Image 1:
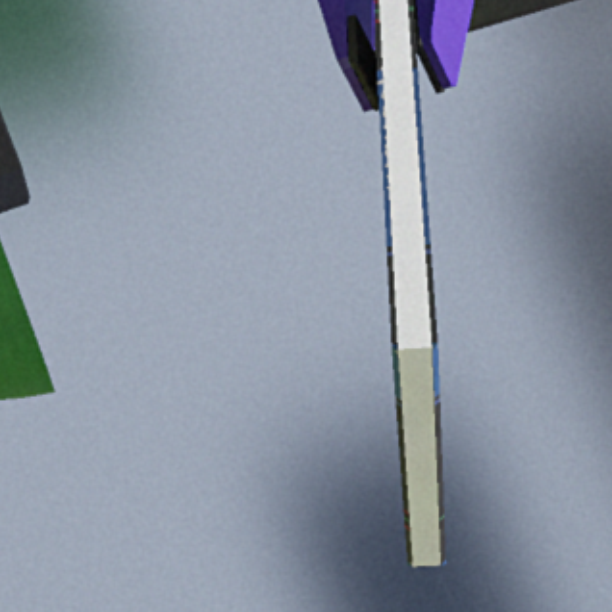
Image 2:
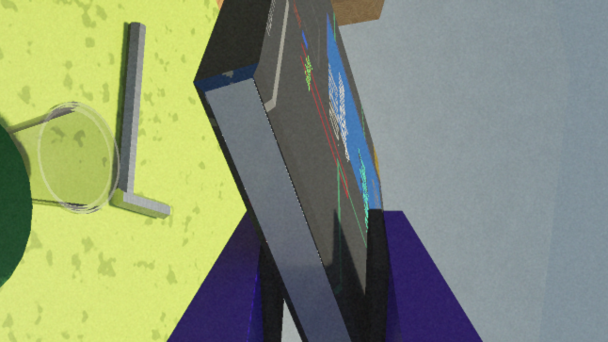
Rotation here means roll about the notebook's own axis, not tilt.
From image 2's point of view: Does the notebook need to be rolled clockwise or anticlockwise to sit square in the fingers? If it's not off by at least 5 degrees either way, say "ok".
clockwise
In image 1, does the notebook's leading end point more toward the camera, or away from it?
toward
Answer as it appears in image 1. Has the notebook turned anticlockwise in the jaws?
no
